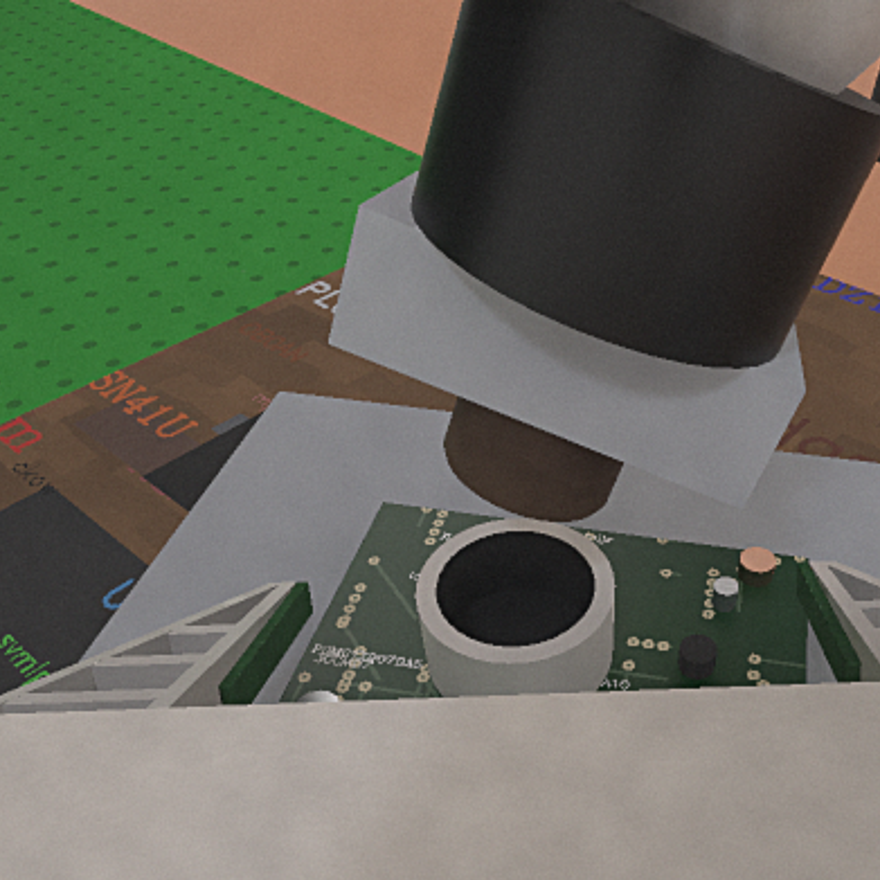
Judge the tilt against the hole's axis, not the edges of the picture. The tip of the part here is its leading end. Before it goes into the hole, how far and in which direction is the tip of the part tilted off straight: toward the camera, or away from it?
8° toward the camera
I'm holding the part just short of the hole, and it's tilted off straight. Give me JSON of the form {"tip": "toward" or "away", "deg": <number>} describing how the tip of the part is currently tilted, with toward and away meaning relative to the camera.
{"tip": "toward", "deg": 8}
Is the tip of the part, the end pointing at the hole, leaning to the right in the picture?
No
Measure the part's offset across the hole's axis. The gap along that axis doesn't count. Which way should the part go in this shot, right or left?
It should go left.
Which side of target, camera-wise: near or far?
Far.
